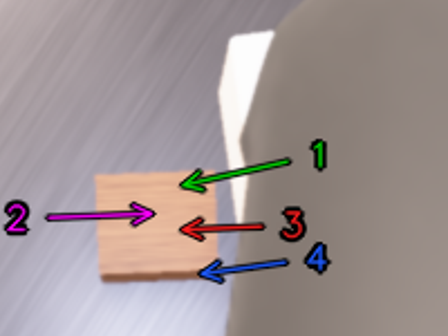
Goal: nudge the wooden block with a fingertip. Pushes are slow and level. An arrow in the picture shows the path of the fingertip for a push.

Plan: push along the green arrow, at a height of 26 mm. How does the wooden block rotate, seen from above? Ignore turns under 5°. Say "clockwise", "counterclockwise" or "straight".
counterclockwise

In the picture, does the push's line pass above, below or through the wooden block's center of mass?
Above it

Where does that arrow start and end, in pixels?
From (287, 161) to (183, 185)
